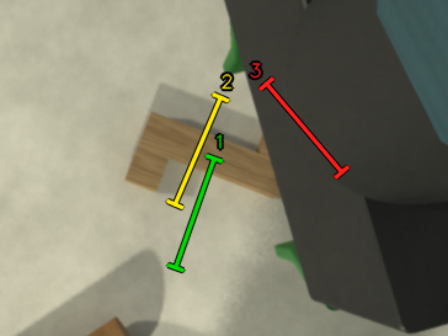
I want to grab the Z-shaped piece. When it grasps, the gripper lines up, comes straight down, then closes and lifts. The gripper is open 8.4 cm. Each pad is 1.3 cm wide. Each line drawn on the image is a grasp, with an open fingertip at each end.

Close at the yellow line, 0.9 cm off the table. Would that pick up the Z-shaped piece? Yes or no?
Yes
